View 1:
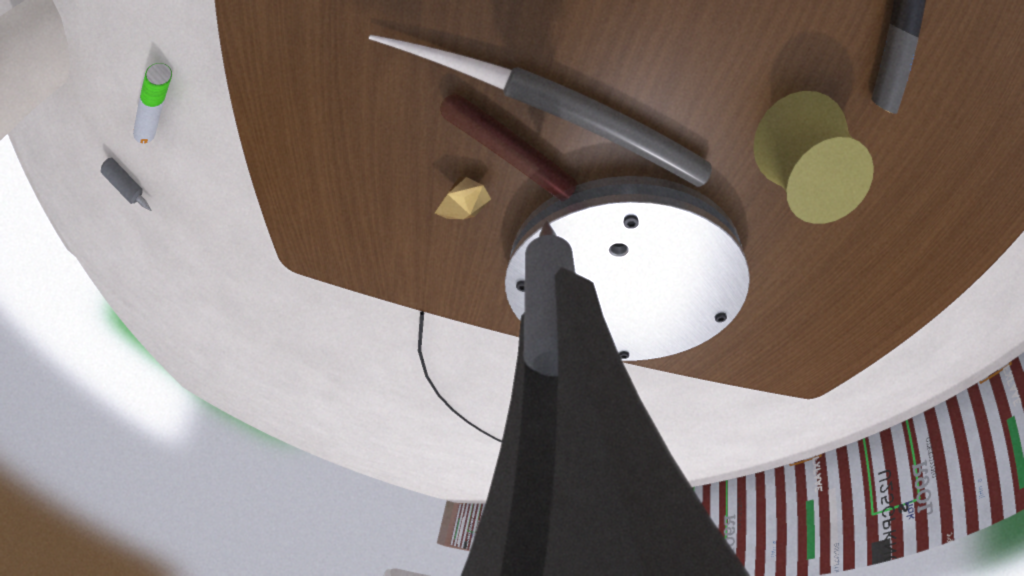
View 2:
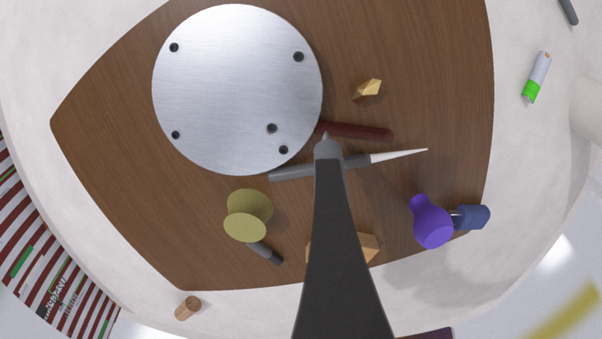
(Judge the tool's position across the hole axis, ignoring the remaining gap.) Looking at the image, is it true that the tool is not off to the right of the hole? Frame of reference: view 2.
No

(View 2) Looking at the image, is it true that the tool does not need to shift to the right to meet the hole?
Yes

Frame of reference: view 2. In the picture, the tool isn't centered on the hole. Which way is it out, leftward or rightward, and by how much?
Rightward, 30.5 mm

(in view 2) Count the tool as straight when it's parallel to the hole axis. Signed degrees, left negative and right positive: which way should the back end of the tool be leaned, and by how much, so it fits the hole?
+2.0°

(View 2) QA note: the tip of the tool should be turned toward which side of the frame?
Left

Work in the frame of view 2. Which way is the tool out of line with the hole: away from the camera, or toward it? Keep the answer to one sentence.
It is out of line toward the camera.

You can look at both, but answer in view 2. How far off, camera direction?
1.7 mm too close to the camera.

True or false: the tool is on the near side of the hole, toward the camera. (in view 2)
True

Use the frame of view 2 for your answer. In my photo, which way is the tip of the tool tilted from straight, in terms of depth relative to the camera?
Toward the camera
